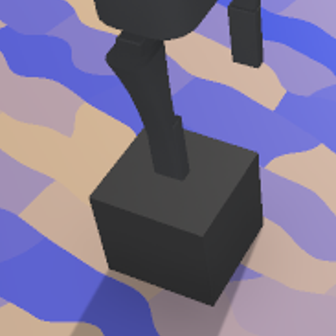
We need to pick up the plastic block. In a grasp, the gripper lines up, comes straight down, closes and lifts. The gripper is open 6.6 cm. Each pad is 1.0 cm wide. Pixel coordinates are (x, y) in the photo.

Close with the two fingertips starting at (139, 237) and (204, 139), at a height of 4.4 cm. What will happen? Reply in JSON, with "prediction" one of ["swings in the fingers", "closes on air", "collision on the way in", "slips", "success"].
{"prediction": "success"}
